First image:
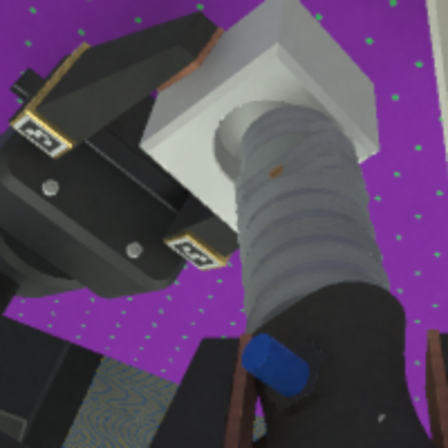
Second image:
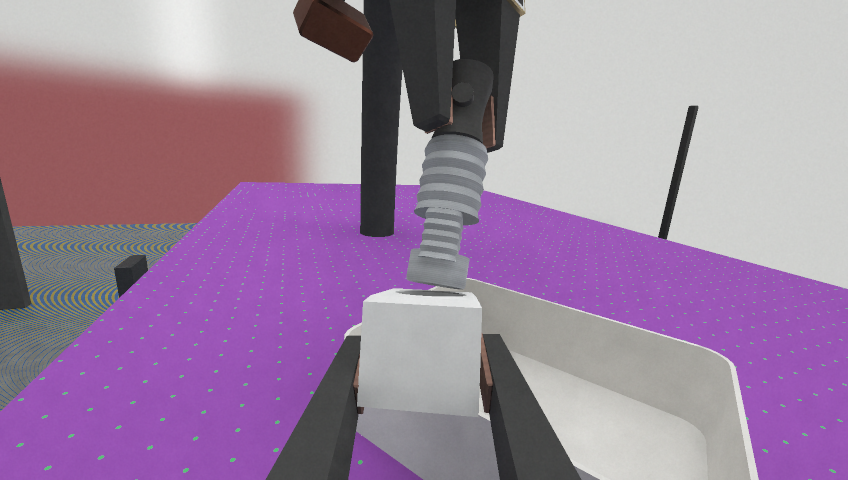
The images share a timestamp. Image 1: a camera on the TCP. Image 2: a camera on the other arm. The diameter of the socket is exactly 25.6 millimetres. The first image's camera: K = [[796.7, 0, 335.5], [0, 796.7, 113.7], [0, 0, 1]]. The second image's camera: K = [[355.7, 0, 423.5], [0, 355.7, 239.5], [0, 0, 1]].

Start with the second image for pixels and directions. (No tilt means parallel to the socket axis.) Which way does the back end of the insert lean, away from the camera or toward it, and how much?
Away from the camera, 5 degrees.
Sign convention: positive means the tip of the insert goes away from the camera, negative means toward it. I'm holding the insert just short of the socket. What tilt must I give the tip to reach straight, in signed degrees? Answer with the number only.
5
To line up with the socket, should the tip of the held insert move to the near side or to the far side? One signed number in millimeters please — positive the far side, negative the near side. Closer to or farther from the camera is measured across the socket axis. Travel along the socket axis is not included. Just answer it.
-5.7
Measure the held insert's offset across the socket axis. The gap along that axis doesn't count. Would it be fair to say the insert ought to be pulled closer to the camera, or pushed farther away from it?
pulled
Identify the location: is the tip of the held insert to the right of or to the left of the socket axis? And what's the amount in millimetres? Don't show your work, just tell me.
Right, 1.5 mm
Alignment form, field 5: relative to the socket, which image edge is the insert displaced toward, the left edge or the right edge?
Right edge
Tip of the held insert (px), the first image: (290, 146)
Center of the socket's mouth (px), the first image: (268, 149)
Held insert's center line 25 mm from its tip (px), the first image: (303, 218)
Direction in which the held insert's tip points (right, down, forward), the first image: [-0.15, -0.54, 0.83]
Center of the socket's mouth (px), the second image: (430, 293)
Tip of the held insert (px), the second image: (435, 284)
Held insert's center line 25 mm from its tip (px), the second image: (445, 222)
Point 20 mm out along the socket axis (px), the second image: (433, 239)
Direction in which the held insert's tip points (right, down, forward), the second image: [-0.17, 0.97, -0.16]
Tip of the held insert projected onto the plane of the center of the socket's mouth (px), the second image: (434, 292)
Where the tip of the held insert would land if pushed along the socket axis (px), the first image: (291, 139)
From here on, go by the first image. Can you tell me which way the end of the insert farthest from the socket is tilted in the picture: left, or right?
Right
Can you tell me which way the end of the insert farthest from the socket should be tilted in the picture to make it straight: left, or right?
Left
